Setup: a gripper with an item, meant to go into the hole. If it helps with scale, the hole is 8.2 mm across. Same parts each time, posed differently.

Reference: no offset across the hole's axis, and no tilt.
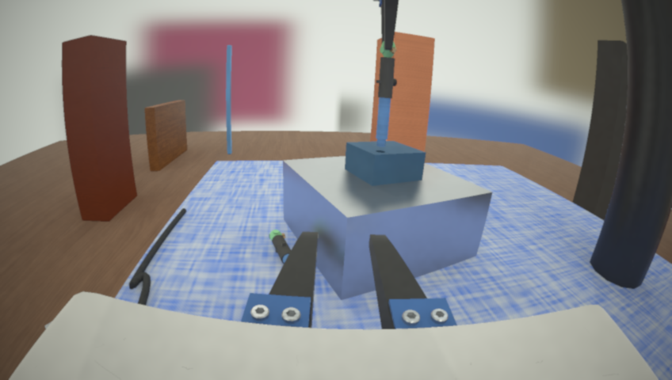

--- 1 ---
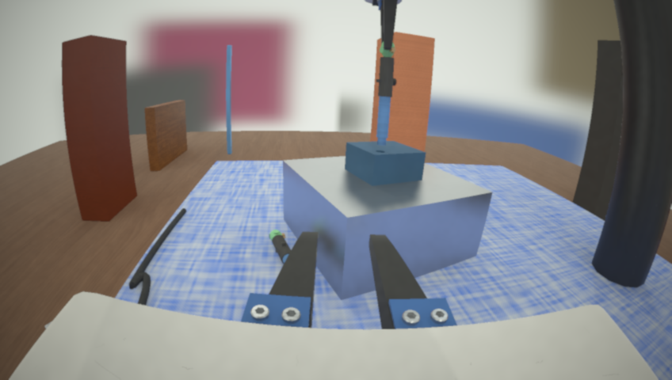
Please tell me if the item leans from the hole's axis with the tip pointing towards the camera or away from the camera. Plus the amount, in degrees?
Towards, 3 degrees

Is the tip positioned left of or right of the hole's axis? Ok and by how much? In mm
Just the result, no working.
Right, 0.3 mm
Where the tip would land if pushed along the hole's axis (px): [380, 150]
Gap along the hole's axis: 5.3 mm

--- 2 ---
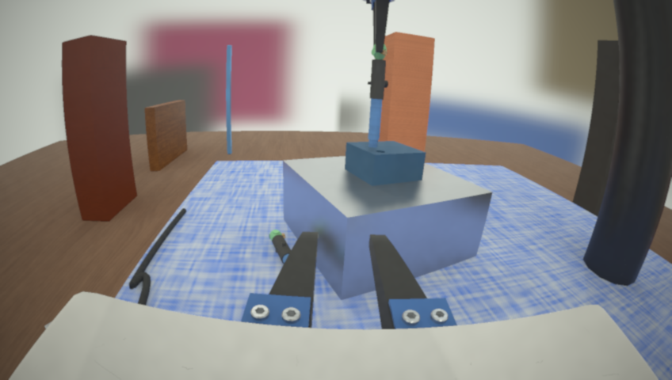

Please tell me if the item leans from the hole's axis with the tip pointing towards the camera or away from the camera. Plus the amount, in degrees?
Towards, 2 degrees

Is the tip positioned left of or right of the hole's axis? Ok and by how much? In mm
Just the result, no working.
Left, 6.6 mm
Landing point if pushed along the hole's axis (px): [372, 150]
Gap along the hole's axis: 2.8 mm

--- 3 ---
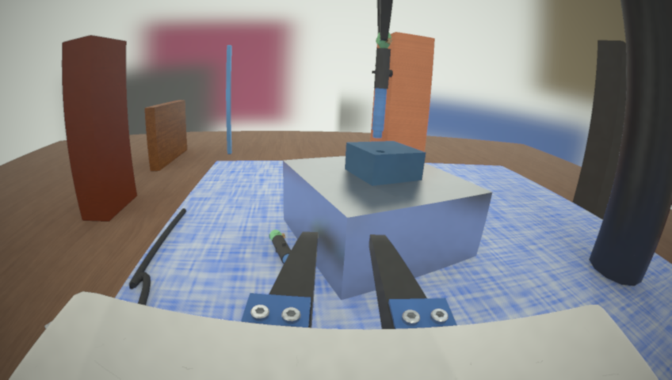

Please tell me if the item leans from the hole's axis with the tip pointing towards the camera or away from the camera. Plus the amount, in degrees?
0 degrees

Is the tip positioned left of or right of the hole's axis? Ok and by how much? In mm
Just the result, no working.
Left, 3.8 mm
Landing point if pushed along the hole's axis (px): [376, 151]
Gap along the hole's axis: 11.8 mm

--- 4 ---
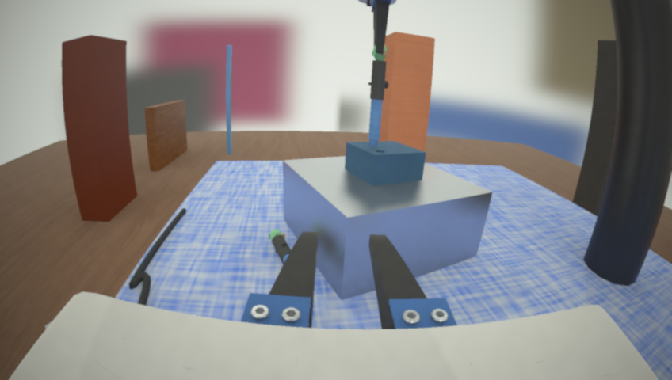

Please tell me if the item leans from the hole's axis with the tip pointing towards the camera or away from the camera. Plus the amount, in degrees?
Towards, 1 degree

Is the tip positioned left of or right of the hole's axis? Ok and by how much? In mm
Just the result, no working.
Left, 6.5 mm
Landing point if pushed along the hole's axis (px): [373, 148]
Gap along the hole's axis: 2.3 mm

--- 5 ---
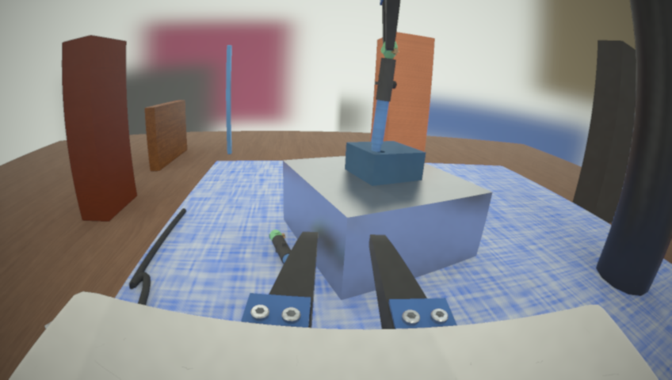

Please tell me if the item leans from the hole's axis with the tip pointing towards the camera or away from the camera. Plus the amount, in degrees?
Away, 1 degree

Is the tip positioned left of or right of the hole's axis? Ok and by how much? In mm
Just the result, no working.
Left, 4.0 mm
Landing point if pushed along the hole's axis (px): [375, 154]
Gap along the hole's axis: 3.0 mm

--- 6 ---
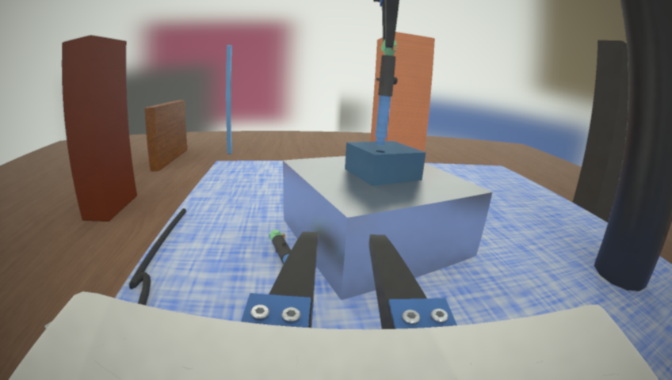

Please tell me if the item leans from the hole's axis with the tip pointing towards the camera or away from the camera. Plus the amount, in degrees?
0 degrees

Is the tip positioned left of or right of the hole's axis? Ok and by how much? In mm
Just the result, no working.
Left, 0.9 mm
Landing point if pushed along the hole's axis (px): [379, 151]
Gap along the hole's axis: 6.3 mm

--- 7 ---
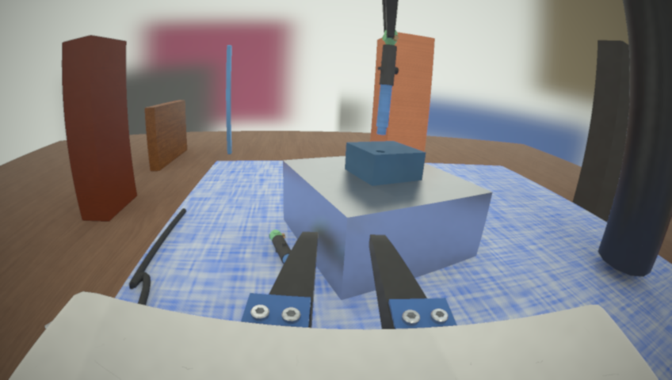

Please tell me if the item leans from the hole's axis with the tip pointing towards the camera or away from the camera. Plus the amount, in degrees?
Towards, 3 degrees

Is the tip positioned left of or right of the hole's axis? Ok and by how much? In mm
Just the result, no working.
Left, 0.6 mm
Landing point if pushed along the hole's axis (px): [379, 152]
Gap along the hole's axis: 15.0 mm
